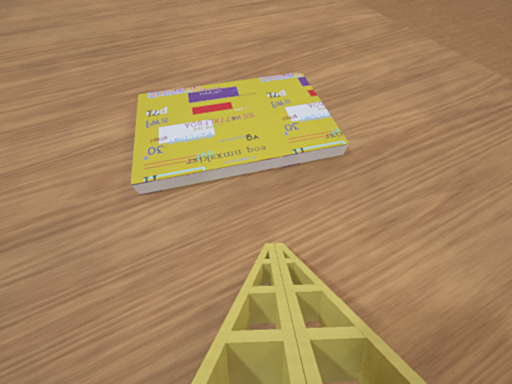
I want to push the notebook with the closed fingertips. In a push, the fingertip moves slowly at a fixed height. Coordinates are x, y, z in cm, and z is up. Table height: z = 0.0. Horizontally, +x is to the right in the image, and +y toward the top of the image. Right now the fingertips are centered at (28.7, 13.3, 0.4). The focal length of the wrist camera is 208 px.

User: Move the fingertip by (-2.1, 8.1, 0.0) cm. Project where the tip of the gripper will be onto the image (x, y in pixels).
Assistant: (238, 135)

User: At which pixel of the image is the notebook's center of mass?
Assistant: (234, 123)

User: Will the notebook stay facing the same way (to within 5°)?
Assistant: Yes

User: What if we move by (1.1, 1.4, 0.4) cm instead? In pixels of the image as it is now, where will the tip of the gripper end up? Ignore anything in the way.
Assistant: (294, 221)
